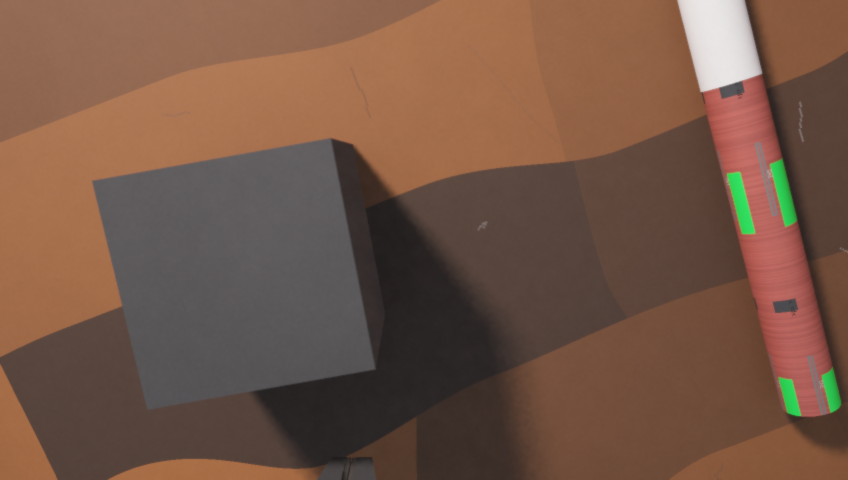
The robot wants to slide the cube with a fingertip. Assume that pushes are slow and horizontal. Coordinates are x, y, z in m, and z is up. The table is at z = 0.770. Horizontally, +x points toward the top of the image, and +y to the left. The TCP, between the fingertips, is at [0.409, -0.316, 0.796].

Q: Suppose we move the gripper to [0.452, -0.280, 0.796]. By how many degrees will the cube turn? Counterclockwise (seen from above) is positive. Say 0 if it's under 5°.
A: -25

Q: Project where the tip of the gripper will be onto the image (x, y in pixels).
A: [212, 317]
